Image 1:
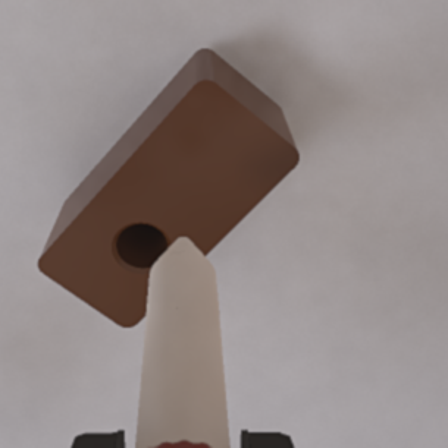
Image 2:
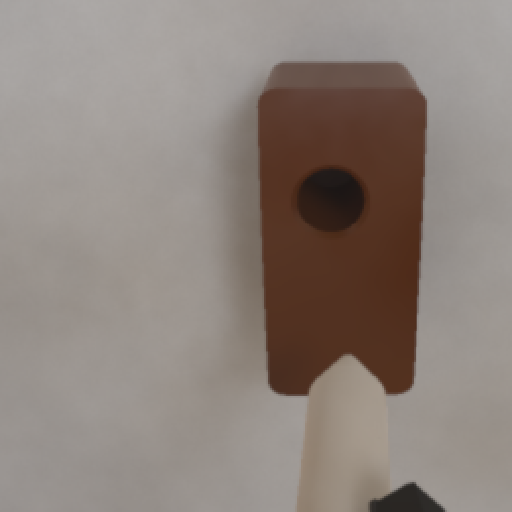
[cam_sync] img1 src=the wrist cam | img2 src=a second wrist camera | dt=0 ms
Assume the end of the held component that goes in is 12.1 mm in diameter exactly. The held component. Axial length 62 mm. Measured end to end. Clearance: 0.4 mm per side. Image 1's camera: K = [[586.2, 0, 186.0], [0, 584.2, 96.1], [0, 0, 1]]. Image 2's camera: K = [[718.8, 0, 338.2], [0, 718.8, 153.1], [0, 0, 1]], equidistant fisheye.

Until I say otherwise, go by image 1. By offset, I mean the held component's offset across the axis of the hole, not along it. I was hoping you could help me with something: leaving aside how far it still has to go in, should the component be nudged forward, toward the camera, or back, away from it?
back

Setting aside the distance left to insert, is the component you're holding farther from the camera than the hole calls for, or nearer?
Nearer

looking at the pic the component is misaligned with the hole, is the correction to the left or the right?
to the left

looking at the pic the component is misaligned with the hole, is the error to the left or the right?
to the right

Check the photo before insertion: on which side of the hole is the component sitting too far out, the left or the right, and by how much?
The right, 8.9 mm

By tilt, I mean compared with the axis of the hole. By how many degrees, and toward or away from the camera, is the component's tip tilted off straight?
2 degrees, toward the camera.

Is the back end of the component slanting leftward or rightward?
It slants rightward.

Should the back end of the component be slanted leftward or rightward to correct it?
It should be slanted leftward.
